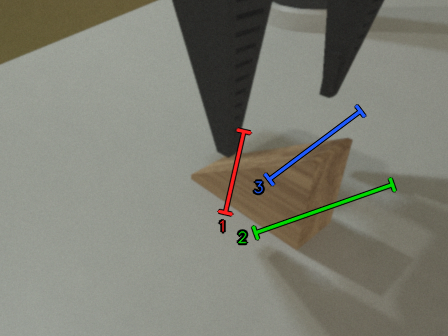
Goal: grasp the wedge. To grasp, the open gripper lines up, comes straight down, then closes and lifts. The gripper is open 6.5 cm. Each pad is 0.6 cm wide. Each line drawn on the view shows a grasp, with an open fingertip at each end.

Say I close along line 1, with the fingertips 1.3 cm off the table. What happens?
It slips out of the fingers as they lift.
